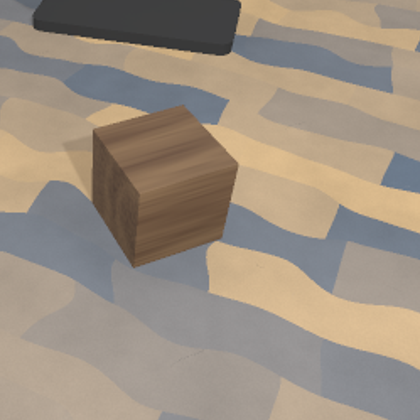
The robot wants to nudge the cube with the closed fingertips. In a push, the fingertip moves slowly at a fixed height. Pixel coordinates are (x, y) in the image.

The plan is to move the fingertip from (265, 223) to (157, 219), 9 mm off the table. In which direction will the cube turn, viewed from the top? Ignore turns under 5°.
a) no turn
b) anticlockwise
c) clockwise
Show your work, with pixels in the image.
In the image, it goes mostly left.
The center of mass is at (158, 184). Projected to the push's height, it's at (156, 207).
The push's line passes below the center of mass.
Pushing left, below the center of mass, turns it clockwise.
Answer: c
